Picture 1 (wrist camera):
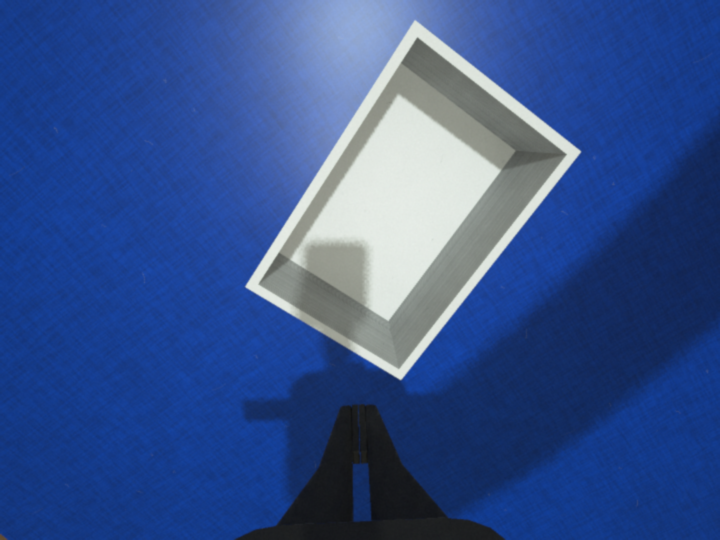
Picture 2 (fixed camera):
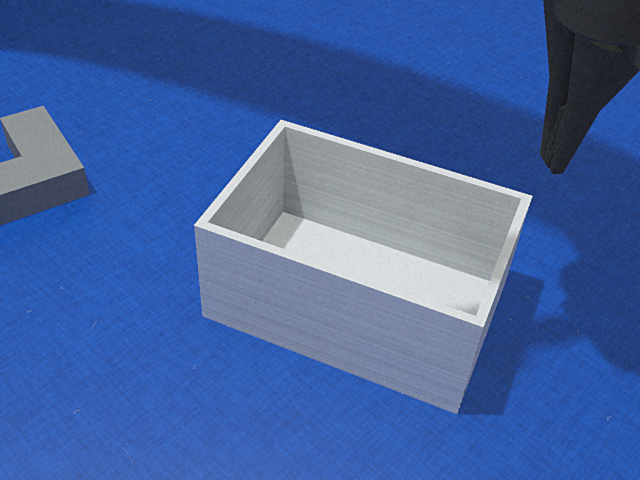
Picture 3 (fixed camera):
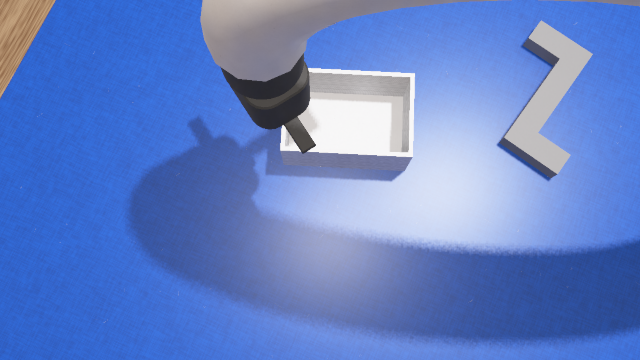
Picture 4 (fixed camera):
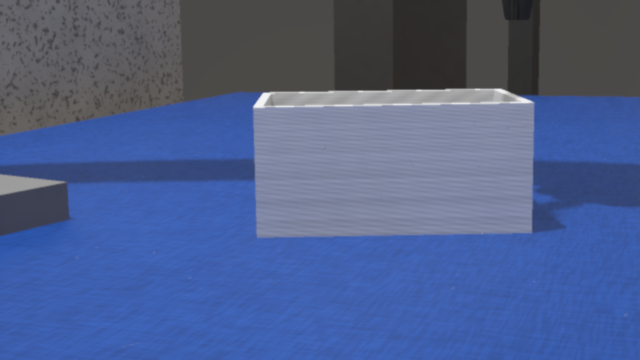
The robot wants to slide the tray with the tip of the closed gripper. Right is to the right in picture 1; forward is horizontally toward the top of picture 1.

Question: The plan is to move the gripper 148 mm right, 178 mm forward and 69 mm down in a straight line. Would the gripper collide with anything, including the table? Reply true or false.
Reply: true
